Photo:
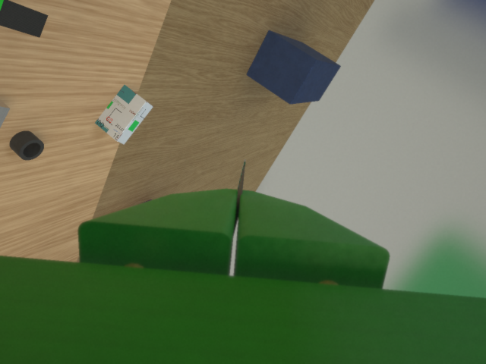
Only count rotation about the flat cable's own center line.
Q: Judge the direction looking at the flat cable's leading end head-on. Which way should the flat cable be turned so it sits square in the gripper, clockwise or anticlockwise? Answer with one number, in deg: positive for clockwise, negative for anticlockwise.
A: 8
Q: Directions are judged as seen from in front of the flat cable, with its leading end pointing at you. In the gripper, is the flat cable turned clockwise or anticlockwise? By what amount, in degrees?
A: Anticlockwise, 8°
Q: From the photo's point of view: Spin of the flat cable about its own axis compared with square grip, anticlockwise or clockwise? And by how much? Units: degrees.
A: Clockwise, 8°
